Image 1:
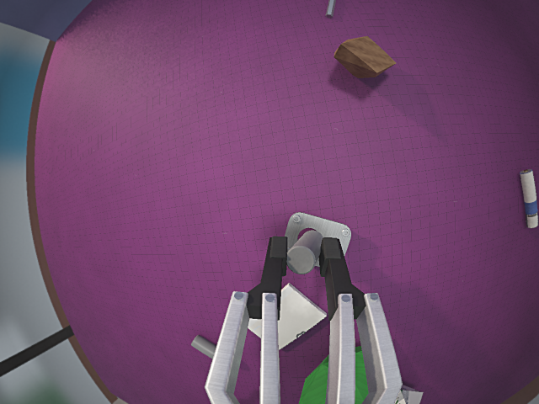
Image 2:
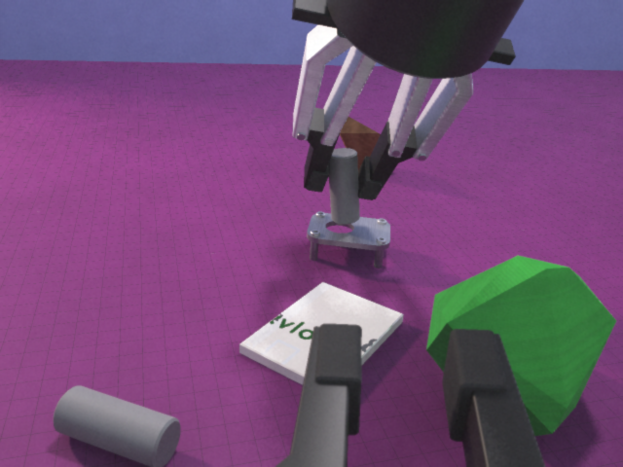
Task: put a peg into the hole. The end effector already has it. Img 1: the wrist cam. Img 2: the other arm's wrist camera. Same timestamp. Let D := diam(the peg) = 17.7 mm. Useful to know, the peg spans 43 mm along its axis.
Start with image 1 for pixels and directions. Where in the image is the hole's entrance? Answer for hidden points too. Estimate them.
(308, 239)
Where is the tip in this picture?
(312, 241)
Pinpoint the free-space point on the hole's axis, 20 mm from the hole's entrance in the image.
(307, 246)
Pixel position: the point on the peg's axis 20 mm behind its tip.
(307, 249)
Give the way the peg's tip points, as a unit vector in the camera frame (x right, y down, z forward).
[0.36, -0.08, 0.93]
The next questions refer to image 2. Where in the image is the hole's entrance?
(339, 226)
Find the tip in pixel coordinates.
(345, 218)
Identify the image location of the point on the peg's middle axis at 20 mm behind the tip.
(344, 188)
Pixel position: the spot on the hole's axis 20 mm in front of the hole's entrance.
(342, 197)
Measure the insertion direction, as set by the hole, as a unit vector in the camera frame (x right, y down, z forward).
[-0.06, 0.89, 0.44]
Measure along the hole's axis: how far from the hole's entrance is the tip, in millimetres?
5.7 mm
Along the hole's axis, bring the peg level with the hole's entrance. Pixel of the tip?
(344, 226)
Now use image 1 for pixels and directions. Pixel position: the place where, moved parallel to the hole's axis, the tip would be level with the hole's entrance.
(312, 239)
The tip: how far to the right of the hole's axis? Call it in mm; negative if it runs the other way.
3.2
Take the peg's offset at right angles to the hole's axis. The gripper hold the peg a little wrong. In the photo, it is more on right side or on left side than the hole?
Right side
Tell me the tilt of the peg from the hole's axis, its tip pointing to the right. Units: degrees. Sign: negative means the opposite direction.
8
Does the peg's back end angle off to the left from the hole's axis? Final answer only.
yes
